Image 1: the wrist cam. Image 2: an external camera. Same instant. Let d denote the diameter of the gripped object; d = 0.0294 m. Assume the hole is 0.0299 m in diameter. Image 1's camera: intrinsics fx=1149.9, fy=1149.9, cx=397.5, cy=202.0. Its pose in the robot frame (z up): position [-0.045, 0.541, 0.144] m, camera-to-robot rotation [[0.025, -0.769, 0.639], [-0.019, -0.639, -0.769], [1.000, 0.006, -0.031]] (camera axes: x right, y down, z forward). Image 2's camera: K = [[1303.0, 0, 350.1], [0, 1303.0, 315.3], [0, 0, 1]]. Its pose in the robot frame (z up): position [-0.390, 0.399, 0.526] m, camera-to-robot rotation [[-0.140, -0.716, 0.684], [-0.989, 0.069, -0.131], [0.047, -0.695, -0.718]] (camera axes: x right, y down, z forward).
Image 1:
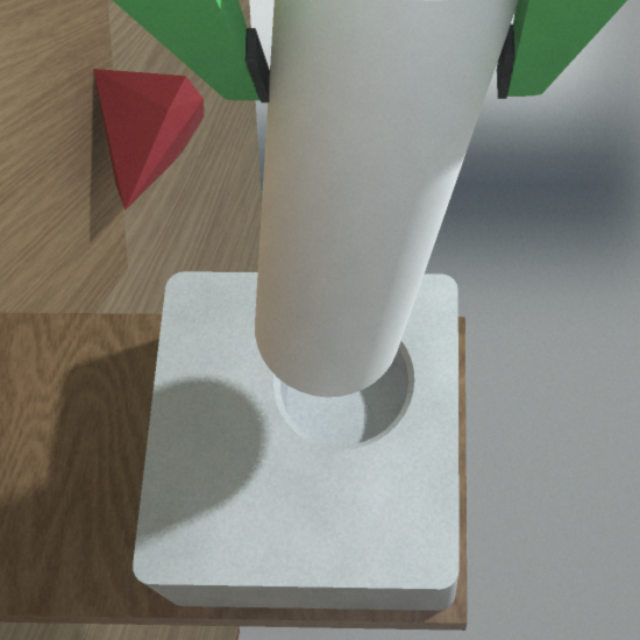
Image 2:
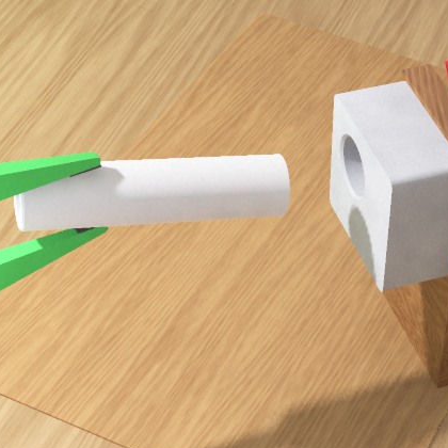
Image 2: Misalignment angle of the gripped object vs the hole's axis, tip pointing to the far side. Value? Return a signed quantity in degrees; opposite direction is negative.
4

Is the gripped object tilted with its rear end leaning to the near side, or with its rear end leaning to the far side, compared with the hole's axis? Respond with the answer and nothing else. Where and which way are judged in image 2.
Near side

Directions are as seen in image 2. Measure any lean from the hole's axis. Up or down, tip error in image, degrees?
Down 9°
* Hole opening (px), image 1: (344,379)
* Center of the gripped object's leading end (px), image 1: (328,327)
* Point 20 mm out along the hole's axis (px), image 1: (337,351)
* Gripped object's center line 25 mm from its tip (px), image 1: (338,273)
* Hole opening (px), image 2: (352,167)
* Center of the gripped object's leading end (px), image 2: (279,185)
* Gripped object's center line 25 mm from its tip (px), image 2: (229,187)
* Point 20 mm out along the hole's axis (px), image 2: (313,175)
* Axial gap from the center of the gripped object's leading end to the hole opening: 37.3 mm
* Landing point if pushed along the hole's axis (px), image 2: (352,169)
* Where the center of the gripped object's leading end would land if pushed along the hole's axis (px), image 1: (340,383)

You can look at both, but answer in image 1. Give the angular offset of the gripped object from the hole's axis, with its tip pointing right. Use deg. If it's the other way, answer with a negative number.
-9

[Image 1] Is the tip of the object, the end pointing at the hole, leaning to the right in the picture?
No

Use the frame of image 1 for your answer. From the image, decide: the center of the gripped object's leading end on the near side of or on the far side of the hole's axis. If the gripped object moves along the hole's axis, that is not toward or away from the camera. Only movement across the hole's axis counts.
Near side
